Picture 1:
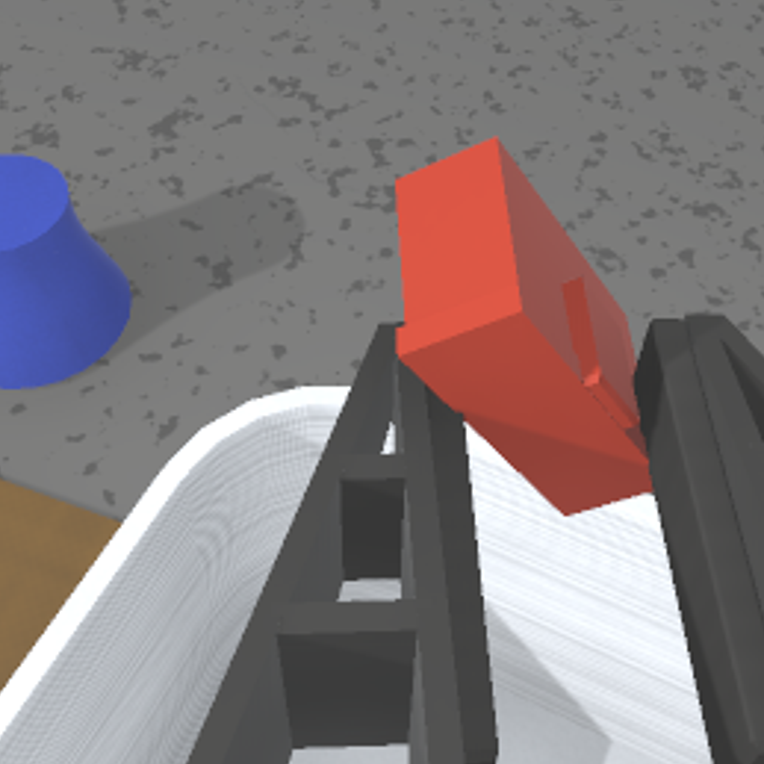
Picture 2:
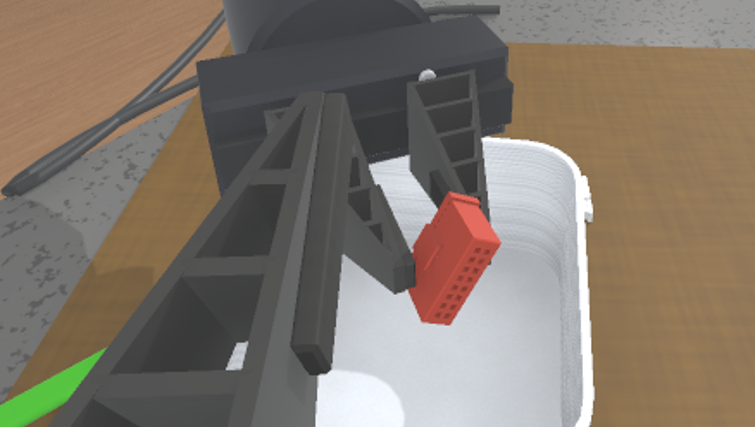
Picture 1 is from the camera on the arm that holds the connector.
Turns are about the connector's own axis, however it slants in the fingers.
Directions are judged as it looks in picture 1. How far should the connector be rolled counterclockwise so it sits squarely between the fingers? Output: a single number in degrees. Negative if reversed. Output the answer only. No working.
-31
